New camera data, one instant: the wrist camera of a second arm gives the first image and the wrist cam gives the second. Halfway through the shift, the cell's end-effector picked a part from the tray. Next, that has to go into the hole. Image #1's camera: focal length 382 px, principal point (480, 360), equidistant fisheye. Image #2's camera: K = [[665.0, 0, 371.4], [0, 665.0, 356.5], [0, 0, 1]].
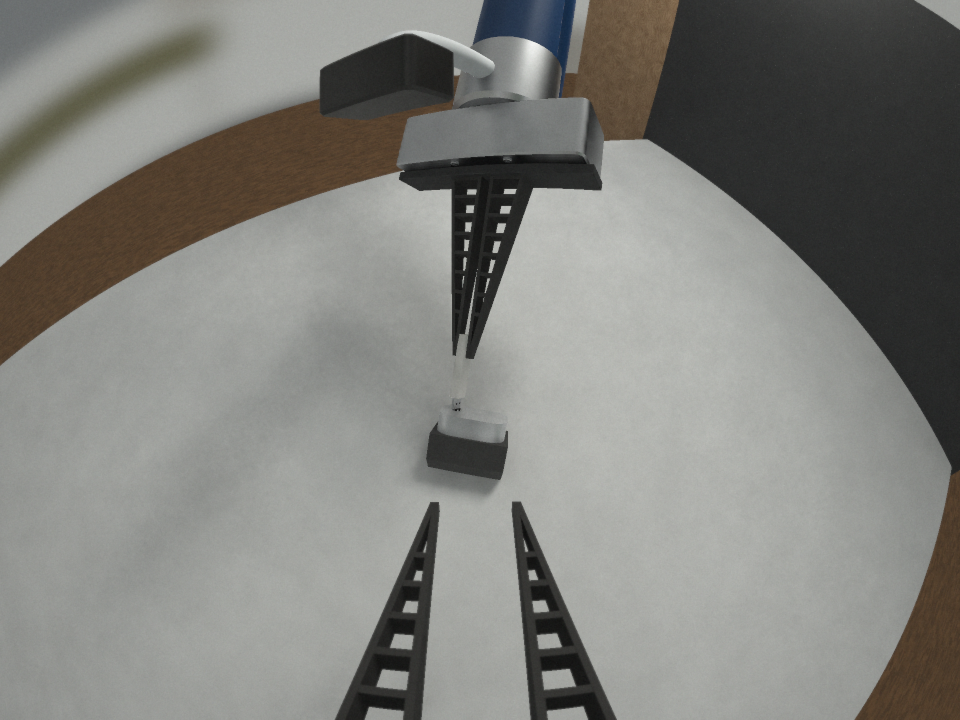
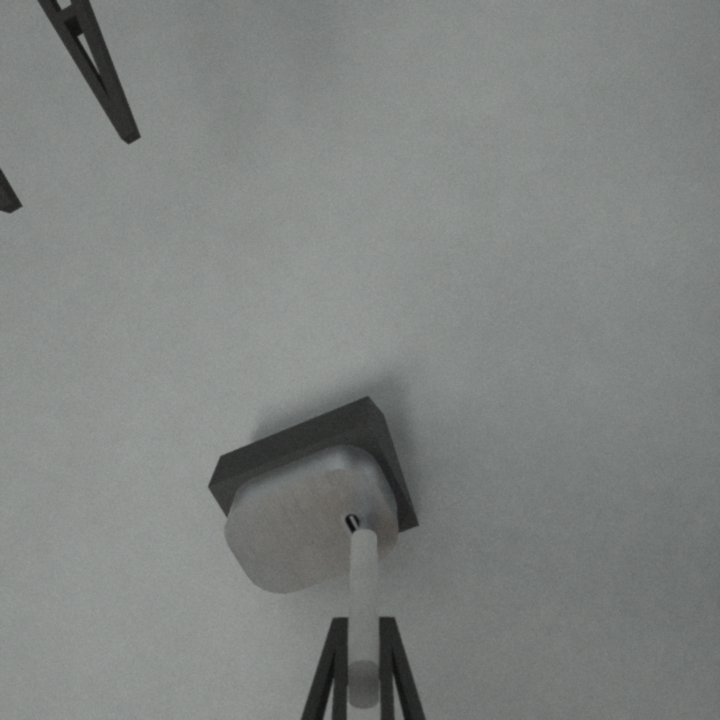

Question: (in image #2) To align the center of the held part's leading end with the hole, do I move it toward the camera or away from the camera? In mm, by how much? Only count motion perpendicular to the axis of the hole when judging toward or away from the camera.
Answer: toward, 1 mm
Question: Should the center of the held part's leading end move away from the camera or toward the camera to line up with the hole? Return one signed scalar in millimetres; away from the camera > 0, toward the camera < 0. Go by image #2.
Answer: -1
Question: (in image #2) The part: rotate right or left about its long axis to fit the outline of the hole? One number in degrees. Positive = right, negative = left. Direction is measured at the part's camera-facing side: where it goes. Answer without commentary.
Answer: -24
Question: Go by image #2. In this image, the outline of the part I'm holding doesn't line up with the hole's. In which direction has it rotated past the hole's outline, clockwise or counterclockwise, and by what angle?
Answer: Clockwise, 24°.
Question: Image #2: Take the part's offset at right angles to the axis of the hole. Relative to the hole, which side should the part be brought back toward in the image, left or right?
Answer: Left
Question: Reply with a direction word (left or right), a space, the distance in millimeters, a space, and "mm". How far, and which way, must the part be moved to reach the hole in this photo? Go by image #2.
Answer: left 2 mm
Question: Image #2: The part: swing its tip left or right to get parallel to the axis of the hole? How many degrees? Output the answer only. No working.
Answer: 0°
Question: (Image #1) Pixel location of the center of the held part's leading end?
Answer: (455, 408)
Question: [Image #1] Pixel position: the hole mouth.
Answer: (457, 409)
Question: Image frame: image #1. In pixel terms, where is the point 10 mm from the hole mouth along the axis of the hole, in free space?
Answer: (460, 393)
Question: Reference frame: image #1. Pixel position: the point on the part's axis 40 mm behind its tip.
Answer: (465, 342)
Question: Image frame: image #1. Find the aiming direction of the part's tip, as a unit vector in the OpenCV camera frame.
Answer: [-0.16, 0.98, 0.11]
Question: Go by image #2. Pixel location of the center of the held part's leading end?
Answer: (364, 531)
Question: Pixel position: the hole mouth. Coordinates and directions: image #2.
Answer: (356, 528)
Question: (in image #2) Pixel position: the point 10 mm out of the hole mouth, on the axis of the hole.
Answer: (355, 555)
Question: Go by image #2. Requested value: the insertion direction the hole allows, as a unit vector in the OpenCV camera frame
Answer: [-0.01, -0.36, 0.93]
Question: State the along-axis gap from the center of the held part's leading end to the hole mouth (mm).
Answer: 0 mm
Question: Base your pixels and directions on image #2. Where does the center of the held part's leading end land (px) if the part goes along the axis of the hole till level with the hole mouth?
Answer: (364, 530)
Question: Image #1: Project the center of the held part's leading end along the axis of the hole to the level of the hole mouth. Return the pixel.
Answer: (455, 408)
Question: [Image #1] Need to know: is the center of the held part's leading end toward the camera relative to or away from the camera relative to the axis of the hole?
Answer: away
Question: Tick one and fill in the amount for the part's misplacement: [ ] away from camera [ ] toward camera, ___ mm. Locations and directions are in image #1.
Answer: Away from camera, 1 mm
